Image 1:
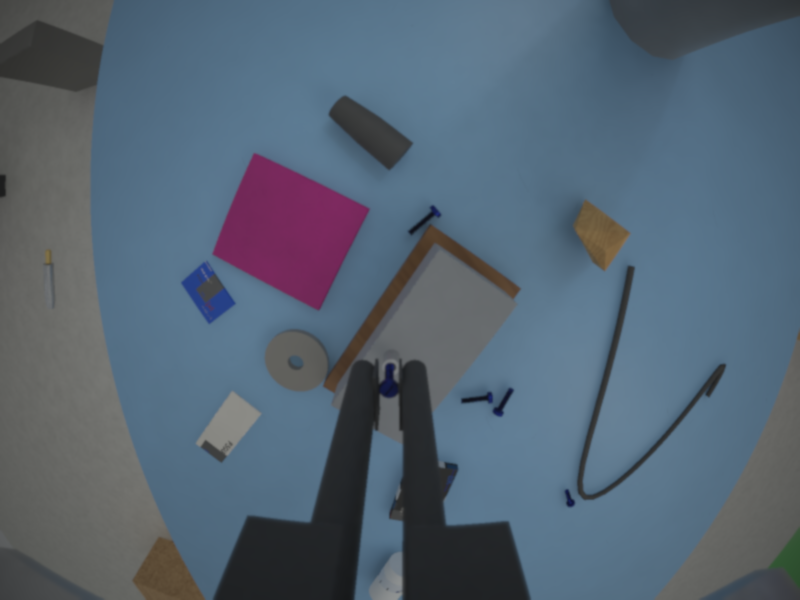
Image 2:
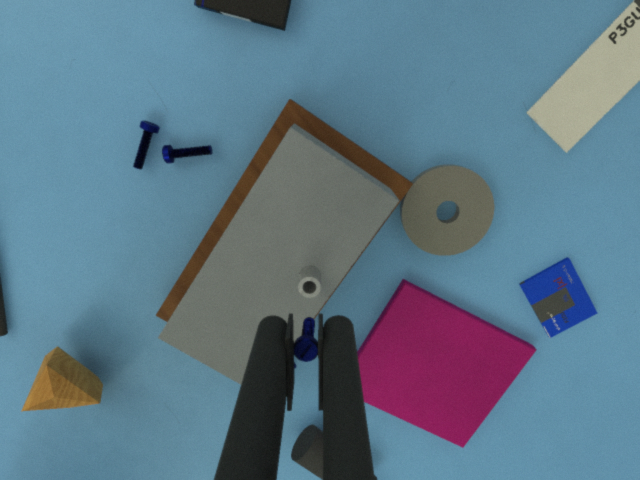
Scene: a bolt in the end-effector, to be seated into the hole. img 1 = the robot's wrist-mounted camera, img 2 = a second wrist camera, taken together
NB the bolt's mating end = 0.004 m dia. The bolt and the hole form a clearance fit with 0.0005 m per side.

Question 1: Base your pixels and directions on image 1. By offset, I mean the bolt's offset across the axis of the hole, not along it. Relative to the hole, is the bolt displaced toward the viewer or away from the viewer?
Toward the viewer

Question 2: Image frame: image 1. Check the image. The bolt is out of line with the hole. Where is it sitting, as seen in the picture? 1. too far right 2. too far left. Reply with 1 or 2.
2

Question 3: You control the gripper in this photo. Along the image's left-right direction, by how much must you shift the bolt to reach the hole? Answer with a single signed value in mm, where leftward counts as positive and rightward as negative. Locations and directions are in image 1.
-0.7 mm

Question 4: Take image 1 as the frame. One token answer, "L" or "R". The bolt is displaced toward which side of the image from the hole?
L
